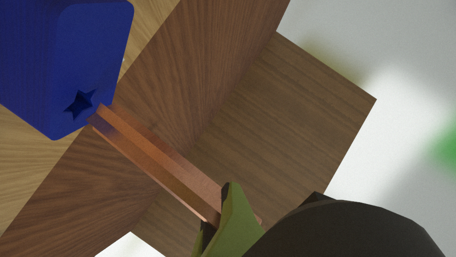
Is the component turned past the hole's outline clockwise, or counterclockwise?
clockwise

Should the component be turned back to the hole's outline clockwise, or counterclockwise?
counterclockwise

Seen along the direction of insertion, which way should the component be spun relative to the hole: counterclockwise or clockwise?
It should be spun counterclockwise.

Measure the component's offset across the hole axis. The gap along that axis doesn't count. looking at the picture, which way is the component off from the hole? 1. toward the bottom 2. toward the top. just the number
2

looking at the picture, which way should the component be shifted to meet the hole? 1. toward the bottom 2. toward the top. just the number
1

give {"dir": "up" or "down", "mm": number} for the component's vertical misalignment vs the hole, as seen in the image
{"dir": "up", "mm": 1.1}

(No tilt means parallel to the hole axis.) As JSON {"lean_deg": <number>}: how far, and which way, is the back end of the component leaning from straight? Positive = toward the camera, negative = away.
{"lean_deg": 5}

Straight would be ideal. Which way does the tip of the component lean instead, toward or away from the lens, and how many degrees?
Away from the lens, 5°

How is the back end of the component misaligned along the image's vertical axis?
Tilted down

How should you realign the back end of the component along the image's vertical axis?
Tilt it up
